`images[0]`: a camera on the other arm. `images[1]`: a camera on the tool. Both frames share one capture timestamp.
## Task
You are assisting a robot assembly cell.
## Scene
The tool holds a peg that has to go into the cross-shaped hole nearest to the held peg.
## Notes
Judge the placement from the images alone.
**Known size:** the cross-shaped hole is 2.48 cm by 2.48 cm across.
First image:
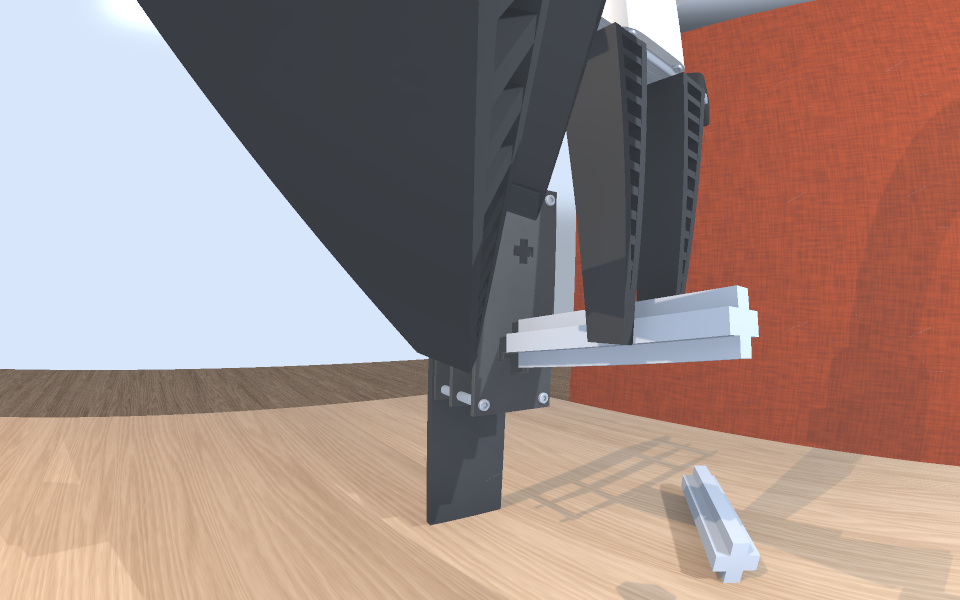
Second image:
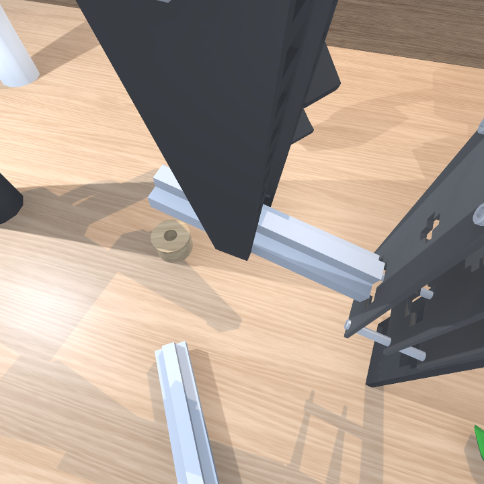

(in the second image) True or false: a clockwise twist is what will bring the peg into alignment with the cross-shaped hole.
False
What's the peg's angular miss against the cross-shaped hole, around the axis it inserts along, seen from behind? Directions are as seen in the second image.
4 degrees clockwise
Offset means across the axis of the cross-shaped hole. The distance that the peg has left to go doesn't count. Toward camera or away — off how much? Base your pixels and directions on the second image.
2.6 mm toward the camera.
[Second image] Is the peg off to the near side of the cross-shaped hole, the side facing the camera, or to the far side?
near
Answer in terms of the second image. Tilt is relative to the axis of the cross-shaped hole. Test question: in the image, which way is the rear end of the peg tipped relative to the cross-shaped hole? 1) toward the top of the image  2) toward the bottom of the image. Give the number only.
1
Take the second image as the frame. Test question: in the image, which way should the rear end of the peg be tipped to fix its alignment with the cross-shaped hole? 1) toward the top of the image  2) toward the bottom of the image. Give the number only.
2
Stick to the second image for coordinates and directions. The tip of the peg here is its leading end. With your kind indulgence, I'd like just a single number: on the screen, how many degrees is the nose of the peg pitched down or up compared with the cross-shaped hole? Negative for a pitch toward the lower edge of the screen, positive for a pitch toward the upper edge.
-3°
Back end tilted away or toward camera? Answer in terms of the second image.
toward
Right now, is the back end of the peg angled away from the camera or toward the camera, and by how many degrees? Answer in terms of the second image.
Toward the camera, 8 degrees
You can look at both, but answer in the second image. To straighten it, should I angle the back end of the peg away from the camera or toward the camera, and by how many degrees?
Away from the camera, 8 degrees
